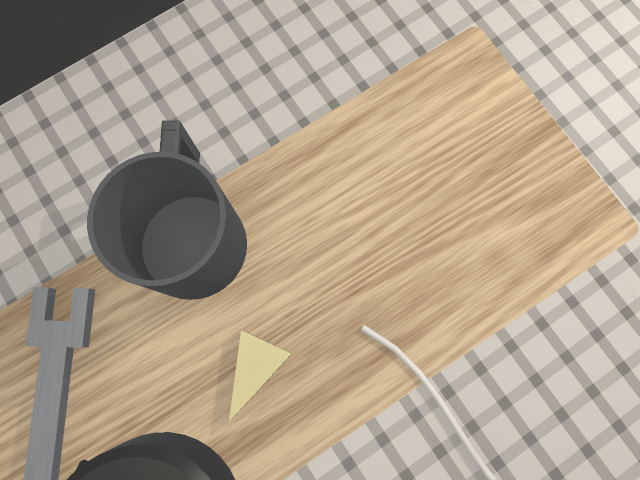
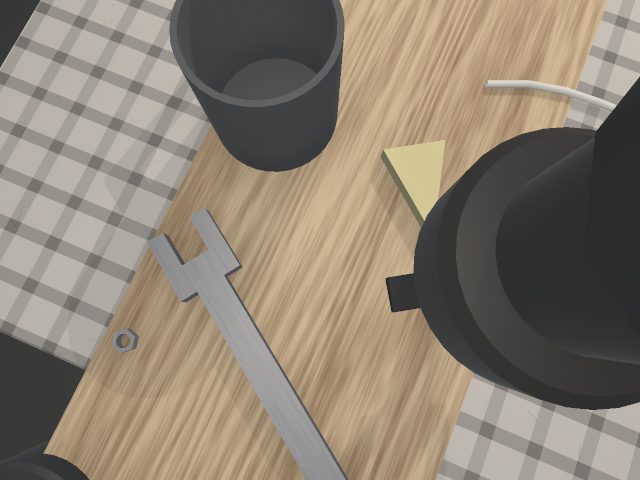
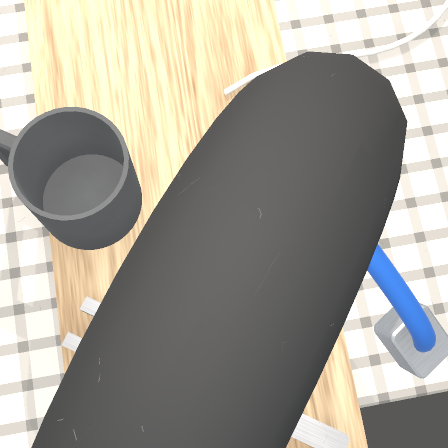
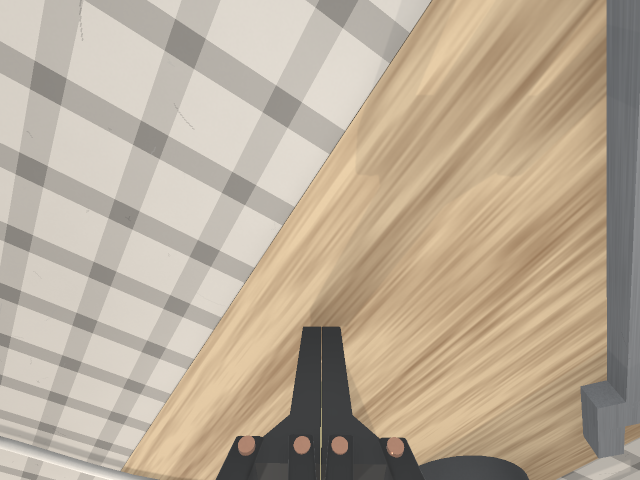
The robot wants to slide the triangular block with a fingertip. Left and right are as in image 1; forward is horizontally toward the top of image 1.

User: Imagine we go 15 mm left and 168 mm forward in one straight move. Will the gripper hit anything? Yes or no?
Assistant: Yes
